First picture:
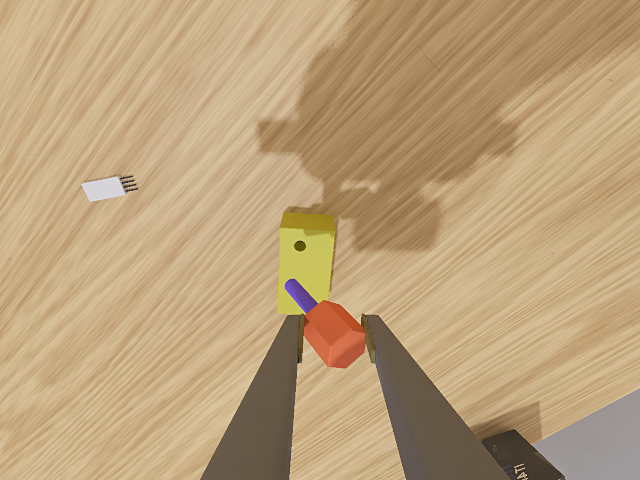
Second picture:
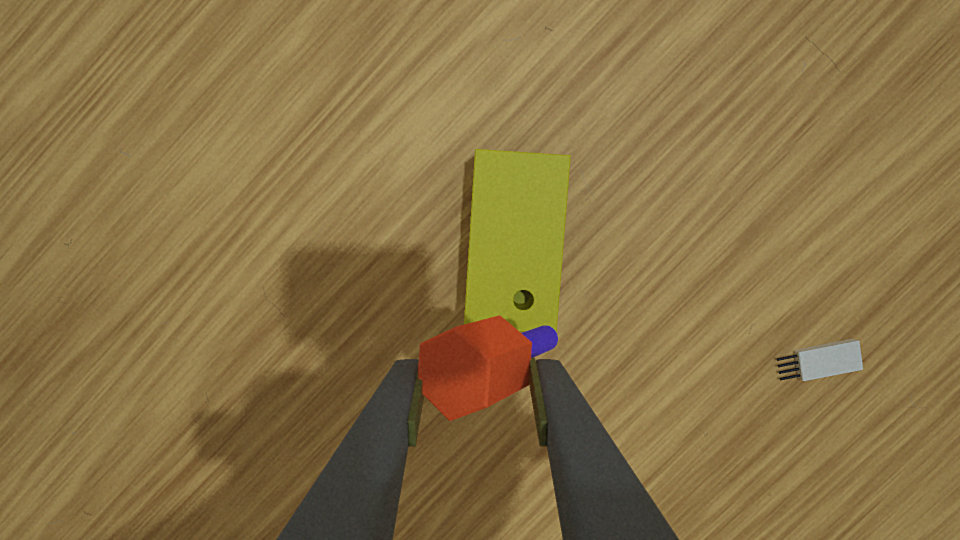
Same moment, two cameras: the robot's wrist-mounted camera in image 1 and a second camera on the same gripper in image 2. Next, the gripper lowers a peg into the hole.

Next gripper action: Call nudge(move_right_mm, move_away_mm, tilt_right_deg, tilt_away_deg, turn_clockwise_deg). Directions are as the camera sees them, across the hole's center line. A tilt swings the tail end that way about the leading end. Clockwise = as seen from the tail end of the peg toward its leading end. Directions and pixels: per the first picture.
nudge(2.6, 2.3, -30, 1, 0)
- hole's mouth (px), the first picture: [300, 246]
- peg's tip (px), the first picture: [290, 284]
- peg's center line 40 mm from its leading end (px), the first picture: [340, 340]
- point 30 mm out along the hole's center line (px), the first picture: [297, 273]
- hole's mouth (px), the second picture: [523, 300]
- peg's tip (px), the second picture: [546, 337]
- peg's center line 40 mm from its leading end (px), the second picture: [465, 369]
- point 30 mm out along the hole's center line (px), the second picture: [532, 317]
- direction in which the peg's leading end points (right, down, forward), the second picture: [0.50, -0.05, 0.86]
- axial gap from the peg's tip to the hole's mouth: 44.2 mm
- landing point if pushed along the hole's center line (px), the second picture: [530, 307]
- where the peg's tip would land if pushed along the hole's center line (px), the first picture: [295, 242]
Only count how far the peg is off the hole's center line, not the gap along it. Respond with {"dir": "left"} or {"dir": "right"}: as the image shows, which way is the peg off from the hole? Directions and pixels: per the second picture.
{"dir": "right"}
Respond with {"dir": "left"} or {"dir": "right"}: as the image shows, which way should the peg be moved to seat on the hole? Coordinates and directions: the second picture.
{"dir": "left"}
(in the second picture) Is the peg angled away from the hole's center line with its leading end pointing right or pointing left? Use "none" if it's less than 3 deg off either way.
right
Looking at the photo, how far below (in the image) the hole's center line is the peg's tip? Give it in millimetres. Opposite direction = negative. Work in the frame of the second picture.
+2.5
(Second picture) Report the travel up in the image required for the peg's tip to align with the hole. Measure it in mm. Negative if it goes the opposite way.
+2.5
